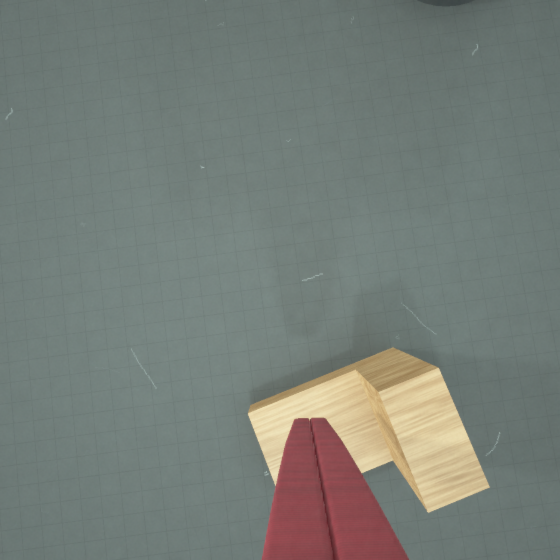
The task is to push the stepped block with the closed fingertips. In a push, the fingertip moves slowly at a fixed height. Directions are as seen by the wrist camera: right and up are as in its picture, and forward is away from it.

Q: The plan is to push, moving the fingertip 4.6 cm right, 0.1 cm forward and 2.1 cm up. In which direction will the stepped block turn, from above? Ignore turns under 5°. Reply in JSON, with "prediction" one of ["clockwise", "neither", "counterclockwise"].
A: {"prediction": "clockwise"}

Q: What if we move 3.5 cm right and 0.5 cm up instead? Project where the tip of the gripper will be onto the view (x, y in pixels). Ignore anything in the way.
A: (386, 413)

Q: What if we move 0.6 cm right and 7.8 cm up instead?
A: (323, 254)

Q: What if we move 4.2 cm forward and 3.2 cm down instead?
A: (303, 444)

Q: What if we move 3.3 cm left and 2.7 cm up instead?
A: (238, 365)

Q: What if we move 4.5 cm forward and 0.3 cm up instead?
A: (302, 383)

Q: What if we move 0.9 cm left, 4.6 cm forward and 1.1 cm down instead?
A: (288, 406)
